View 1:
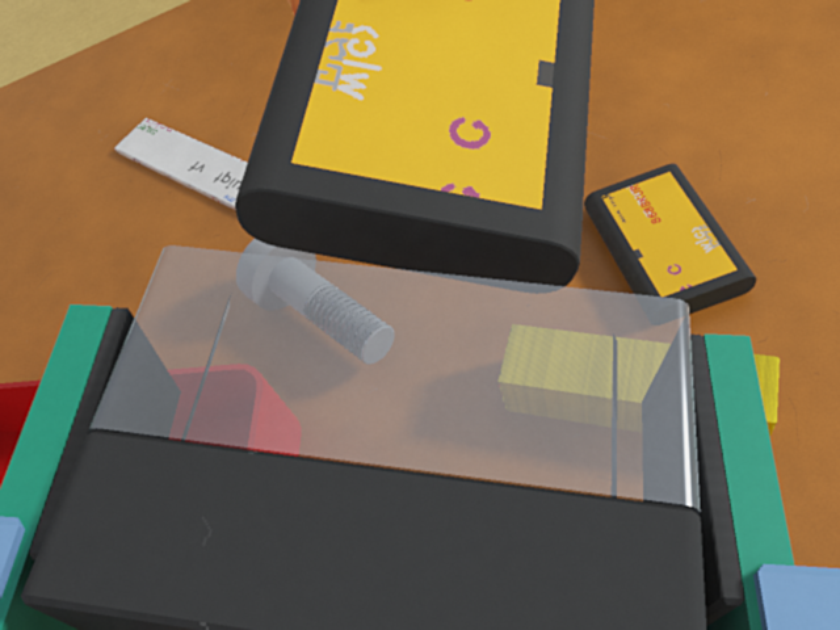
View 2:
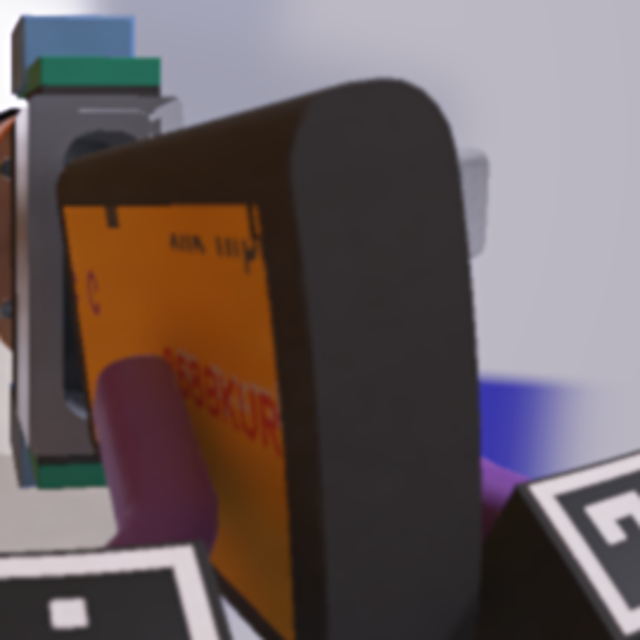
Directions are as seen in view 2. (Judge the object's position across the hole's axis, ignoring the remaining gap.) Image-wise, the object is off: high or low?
Low

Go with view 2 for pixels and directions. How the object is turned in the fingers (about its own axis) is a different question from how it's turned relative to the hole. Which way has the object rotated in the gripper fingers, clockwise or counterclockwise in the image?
Counterclockwise

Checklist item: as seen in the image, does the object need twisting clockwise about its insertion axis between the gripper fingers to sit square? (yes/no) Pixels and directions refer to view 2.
Yes

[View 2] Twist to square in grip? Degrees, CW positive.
+8.1°

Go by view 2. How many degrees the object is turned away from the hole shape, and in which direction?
8.1° counterclockwise

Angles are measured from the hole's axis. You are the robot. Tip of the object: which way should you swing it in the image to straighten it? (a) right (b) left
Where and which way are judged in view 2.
a

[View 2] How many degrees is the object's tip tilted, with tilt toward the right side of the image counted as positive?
-4.3°

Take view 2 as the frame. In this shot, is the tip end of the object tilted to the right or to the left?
It's tilted to the left.

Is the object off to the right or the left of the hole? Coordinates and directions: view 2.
It's off to the left.

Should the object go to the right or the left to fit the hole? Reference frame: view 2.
It should go to the right.

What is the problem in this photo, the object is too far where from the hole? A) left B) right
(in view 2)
A
